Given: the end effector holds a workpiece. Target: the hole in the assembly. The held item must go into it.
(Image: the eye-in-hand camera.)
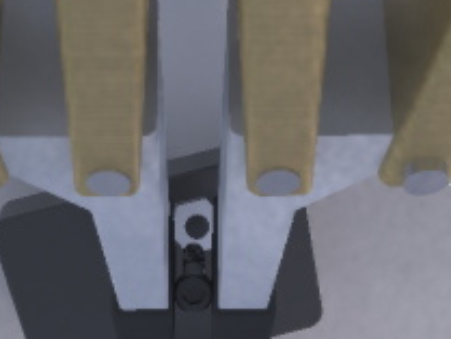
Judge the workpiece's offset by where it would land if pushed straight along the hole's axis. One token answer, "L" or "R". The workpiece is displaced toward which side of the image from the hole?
L
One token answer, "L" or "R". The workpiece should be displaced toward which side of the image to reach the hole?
R
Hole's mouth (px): (197, 226)
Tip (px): (193, 252)
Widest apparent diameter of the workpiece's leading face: 22 px
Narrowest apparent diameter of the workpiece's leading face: 22 px
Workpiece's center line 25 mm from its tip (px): (193, 291)
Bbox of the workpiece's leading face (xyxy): [182, 242, 204, 263]
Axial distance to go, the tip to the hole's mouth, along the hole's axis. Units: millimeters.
Unclear from nearly end-on: probably 4 to 23 mm. A look from the side would settle it.
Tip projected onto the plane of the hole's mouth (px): (182, 229)
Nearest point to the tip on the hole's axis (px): (209, 250)
